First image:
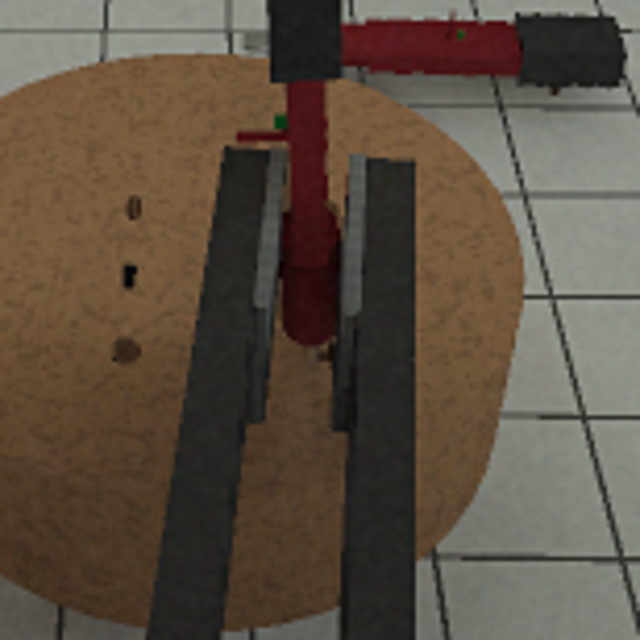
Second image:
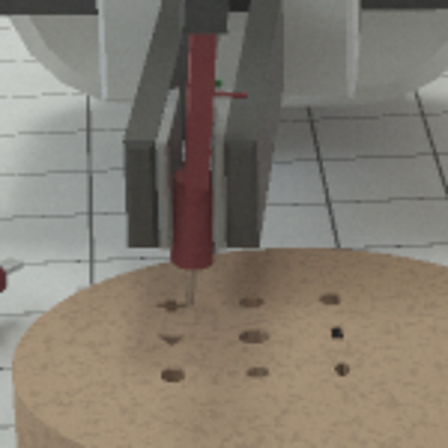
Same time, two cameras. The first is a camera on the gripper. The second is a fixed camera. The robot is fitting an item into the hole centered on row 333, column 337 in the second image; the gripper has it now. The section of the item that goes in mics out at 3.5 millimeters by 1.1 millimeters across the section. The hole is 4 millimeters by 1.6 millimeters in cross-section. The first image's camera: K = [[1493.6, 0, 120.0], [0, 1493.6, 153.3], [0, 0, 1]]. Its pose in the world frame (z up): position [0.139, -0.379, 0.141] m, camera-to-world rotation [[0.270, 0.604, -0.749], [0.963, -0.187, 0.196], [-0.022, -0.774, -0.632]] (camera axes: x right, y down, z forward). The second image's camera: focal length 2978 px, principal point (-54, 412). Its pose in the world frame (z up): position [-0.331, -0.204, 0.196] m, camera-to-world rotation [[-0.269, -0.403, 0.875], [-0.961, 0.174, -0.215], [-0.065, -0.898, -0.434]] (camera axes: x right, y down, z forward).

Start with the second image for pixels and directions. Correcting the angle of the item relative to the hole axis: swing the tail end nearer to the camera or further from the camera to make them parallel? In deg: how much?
1° nearer
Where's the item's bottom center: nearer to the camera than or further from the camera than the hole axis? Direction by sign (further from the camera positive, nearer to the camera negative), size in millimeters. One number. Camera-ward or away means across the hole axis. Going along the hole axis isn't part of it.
+12
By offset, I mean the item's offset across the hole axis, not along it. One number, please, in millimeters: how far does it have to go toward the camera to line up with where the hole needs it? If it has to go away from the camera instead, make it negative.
+12 mm
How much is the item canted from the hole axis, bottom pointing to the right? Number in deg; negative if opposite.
-4
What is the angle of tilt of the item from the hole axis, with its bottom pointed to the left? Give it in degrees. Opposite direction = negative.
+4
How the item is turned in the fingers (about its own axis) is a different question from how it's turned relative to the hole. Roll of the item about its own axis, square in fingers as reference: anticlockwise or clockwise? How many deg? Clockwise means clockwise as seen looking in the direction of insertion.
Can't tell exactly from this view: probably between 3° clockwise and 42° anticlockwise. A closer look or another angle would help.
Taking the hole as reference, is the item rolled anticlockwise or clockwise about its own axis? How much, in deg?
Can't tell exactly from this view: probably between 28° clockwise and 17° anticlockwise. I'd look again from closer, or from another side.
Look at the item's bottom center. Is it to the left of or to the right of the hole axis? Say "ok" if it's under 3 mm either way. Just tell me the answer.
left
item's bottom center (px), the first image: (311, 359)
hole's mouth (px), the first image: (129, 275)
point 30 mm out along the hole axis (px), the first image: (123, 61)
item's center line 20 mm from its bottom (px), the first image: (308, 222)
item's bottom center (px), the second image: (189, 301)
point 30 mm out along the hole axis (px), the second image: (335, 130)
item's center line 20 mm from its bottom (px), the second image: (196, 169)
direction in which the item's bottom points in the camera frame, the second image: [-0.01, 0.91, 0.42]
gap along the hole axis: 0 mm
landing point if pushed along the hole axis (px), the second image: (190, 302)
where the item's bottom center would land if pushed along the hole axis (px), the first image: (311, 361)
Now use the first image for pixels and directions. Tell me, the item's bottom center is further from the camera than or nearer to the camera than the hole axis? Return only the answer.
nearer
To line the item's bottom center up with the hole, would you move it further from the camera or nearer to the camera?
further
